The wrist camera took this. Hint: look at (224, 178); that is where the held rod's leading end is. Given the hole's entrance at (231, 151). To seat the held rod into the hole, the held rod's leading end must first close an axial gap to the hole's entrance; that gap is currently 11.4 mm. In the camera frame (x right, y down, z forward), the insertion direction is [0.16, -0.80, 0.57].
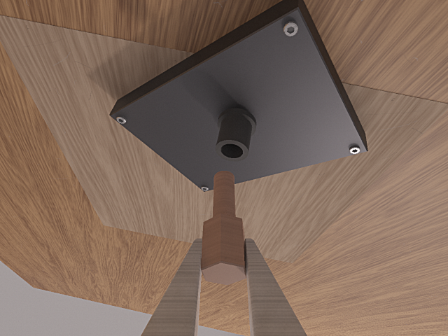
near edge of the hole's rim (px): (233, 144)
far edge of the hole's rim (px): (230, 157)
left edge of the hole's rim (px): (220, 149)

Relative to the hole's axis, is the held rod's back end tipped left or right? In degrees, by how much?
right, 8°

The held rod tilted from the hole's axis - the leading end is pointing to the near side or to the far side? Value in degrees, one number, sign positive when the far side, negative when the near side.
12

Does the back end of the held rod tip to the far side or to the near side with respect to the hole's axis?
near side
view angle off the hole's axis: 52°
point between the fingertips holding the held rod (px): (224, 241)

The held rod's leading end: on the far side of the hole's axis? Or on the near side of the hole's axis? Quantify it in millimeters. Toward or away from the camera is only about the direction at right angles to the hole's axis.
far side, 7.9 mm
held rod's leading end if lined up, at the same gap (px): (228, 169)
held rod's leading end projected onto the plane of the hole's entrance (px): (227, 160)
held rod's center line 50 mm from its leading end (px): (224, 272)
